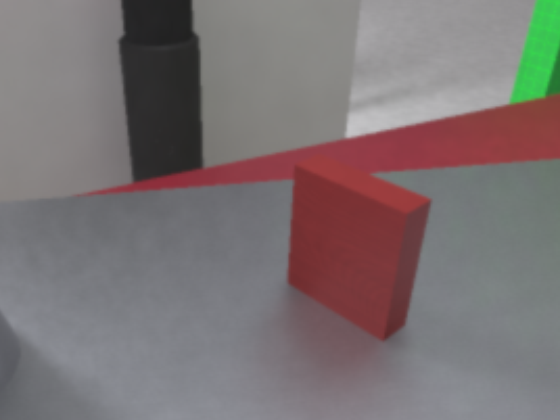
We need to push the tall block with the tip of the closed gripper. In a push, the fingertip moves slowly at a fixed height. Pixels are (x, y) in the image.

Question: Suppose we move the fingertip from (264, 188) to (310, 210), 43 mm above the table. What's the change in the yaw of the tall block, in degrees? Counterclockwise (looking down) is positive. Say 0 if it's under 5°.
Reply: 0
